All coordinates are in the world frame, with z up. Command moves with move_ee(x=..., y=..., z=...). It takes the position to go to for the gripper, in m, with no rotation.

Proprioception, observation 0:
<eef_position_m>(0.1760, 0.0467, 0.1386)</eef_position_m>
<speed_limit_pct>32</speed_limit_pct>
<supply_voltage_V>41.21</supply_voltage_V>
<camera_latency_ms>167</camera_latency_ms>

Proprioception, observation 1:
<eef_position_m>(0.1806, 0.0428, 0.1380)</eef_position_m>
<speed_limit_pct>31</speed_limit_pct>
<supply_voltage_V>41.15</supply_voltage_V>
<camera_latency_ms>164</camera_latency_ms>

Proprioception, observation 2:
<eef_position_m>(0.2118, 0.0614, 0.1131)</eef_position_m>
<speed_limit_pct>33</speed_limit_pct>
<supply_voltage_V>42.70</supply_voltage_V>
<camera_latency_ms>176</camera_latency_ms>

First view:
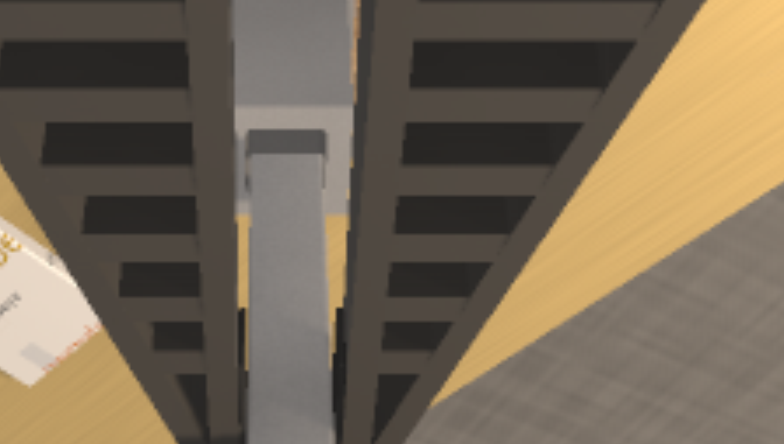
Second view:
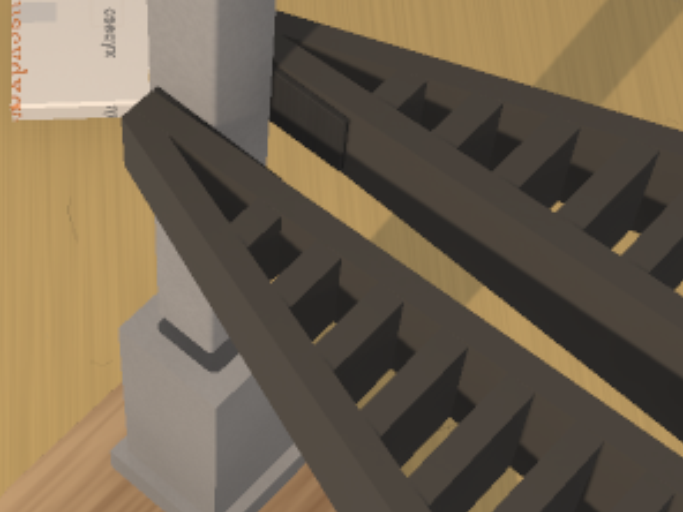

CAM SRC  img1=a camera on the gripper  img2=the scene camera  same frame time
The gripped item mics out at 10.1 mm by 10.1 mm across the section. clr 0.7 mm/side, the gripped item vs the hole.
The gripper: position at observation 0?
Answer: (0.1760, 0.0467, 0.1386)
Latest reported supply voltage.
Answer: 42.70 V
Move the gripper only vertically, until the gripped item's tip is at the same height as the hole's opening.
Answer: move_ee(x=0.2118, y=0.0614, z=0.1098)
